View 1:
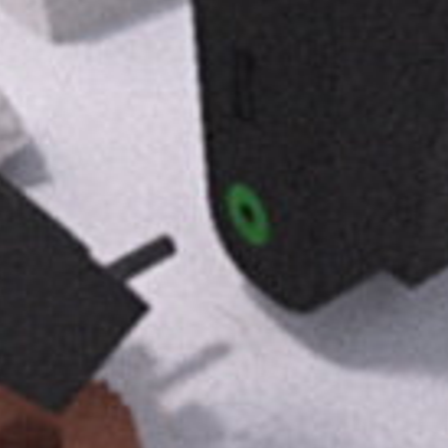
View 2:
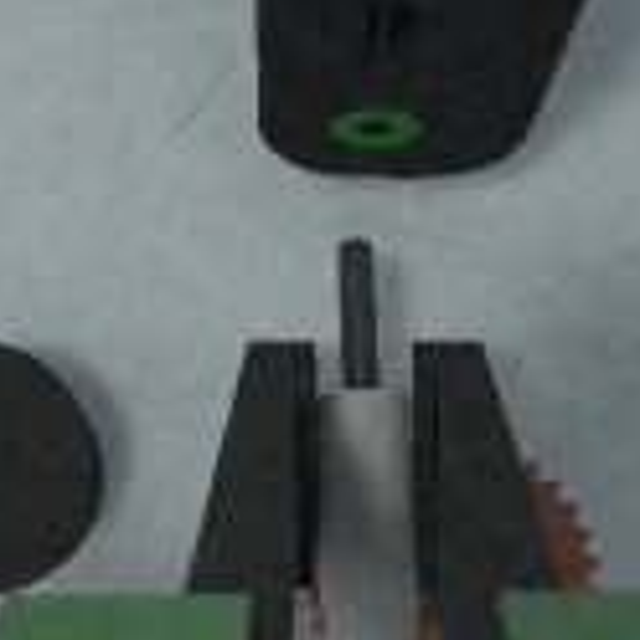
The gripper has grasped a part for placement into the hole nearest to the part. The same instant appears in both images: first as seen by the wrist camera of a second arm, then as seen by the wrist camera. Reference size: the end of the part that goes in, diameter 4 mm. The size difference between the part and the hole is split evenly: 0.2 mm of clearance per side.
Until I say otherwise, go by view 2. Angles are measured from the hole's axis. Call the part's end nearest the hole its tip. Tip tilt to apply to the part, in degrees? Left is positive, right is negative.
-2°

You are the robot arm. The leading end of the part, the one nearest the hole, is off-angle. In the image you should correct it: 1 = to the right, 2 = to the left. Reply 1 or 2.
1

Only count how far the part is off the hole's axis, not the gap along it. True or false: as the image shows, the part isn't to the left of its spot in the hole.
False
